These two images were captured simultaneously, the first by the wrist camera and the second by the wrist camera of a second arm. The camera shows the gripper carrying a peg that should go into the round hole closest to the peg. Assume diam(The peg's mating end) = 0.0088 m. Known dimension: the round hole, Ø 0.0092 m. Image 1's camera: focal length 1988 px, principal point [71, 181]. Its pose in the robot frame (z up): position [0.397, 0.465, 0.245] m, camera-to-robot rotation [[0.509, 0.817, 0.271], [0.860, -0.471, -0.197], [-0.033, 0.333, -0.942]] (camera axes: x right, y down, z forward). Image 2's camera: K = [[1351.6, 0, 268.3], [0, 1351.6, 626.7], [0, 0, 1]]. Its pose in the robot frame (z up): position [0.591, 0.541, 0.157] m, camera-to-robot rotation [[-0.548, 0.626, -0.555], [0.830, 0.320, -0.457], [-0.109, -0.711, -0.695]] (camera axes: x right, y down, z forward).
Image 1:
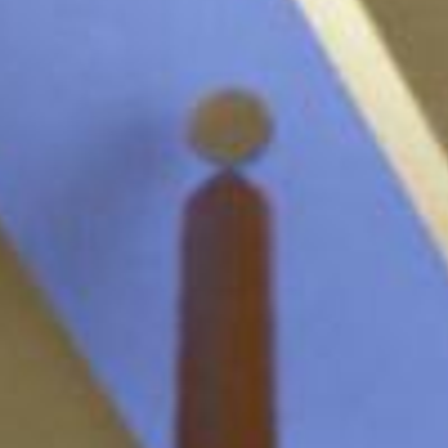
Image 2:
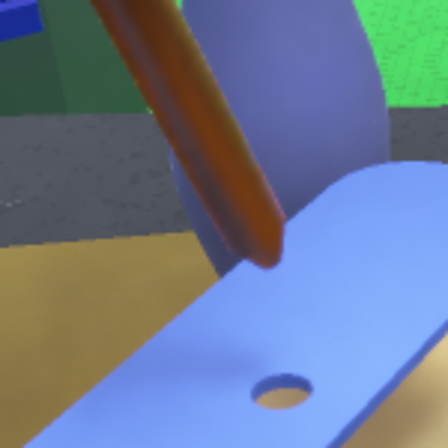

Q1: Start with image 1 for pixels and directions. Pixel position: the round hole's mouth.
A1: [230, 128]
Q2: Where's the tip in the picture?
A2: [227, 180]
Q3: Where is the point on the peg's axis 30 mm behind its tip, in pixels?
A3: [226, 399]
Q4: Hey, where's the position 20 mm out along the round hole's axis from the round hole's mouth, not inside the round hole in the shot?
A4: [238, 191]
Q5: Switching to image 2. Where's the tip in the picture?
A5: [271, 261]
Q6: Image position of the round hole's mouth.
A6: [281, 391]
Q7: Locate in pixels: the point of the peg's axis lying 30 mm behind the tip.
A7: [171, 72]
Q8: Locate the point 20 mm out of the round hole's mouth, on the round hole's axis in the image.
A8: [267, 269]
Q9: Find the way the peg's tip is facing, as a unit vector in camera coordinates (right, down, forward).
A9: [0.41, 0.57, 0.71]
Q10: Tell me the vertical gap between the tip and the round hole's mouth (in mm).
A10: 20.3 mm
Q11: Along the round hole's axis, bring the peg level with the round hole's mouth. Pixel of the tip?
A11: [286, 385]
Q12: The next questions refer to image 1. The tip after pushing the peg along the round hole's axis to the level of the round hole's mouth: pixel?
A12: [220, 116]
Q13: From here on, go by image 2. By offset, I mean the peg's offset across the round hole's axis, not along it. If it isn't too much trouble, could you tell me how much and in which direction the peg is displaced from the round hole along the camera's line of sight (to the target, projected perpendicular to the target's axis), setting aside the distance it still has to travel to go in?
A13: 1.5 mm away from the camera
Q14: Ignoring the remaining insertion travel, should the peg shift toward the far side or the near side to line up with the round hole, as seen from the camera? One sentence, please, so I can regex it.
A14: It should shift toward the near side.
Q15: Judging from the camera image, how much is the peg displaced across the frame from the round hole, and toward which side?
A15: 0.7 mm toward the right
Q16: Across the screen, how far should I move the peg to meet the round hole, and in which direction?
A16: 0.7 mm to the left
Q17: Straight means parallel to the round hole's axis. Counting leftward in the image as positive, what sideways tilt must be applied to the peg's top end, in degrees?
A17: -18°
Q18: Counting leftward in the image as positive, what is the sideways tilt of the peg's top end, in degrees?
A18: 18°
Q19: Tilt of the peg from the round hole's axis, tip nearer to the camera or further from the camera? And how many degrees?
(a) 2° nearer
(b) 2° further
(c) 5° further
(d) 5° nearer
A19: c
